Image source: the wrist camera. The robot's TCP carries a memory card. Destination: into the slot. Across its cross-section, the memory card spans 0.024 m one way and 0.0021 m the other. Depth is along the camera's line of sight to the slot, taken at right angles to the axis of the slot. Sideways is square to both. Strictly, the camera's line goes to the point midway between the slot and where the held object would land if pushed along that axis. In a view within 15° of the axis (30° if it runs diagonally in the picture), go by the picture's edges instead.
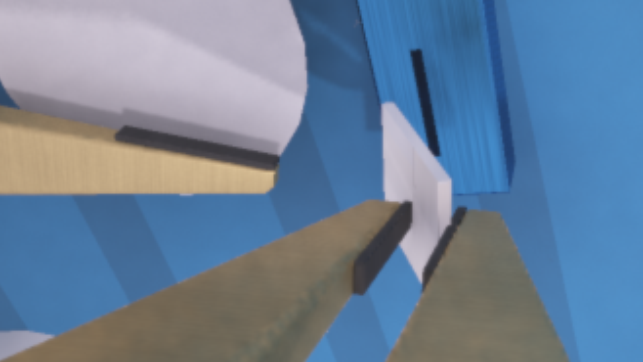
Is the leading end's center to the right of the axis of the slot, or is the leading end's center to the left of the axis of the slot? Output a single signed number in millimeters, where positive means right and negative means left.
-1.8
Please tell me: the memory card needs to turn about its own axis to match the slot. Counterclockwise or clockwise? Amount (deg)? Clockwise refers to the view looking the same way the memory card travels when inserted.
Counterclockwise, 10°
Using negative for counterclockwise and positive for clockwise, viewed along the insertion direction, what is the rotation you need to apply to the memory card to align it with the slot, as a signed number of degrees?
-10°
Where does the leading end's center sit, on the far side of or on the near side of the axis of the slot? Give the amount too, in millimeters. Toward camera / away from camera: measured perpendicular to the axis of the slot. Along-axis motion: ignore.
Far side, 3.4 mm
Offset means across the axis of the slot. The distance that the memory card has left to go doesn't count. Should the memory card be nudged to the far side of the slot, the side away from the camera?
No
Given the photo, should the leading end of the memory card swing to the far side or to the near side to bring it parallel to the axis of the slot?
Near side
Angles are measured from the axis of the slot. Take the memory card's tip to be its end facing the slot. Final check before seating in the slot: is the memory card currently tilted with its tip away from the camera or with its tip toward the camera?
It is tilted with its tip 14° away from the camera.
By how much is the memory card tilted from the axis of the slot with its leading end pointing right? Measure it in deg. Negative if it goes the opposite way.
-25
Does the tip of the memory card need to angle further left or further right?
Further right
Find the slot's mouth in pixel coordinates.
(425, 105)
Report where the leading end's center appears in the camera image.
(388, 162)
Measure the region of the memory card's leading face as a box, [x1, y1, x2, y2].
[381, 101, 395, 218]
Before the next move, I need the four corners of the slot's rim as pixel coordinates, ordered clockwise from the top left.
(409, 49), (421, 48), (441, 156), (430, 157)
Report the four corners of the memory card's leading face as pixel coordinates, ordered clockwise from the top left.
(381, 103), (392, 101), (395, 216), (385, 218)
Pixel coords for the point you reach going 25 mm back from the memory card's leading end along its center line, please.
(430, 227)
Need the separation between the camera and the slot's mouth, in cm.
17.1 cm
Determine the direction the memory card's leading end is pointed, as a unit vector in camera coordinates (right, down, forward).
[-0.40, -0.47, 0.79]
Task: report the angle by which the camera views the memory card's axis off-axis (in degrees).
30°
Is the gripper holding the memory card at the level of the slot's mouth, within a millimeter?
No
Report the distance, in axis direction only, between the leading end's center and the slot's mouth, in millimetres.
21.6 mm
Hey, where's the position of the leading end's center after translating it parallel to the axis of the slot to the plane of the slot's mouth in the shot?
(412, 114)
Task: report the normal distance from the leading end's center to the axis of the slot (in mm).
3.8 mm
